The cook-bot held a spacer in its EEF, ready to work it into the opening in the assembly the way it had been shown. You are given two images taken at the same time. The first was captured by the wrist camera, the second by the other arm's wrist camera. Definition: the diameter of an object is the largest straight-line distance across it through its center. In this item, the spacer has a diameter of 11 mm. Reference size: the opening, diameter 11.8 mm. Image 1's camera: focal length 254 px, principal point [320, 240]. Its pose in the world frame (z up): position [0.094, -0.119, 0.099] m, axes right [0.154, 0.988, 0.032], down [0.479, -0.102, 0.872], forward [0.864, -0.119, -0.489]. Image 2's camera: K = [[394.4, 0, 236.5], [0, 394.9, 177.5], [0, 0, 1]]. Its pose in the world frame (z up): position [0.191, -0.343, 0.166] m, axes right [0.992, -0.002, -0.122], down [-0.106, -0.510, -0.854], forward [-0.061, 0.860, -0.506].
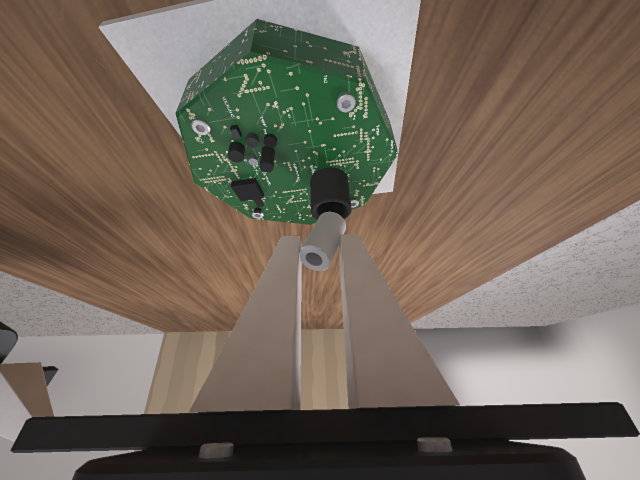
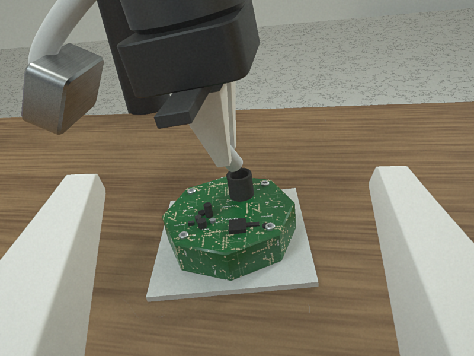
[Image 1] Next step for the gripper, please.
Swing the spacer's tail end 19 deg right and 22 deg away from the camera, pivoting on its tip. Move the spacer 1.5 mm away from the camera. Then slide it straight in.
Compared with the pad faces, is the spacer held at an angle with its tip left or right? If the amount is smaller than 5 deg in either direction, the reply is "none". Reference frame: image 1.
right
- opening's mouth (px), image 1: [331, 212]
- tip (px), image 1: [332, 224]
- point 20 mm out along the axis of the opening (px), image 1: [334, 258]
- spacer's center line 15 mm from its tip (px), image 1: [318, 249]
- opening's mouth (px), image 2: [238, 173]
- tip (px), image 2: [235, 164]
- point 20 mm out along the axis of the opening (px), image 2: [234, 145]
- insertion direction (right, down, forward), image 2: [0.12, 0.85, 0.51]
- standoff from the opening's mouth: 6.4 mm
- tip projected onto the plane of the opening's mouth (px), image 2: [236, 173]
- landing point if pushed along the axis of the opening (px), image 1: [331, 210]
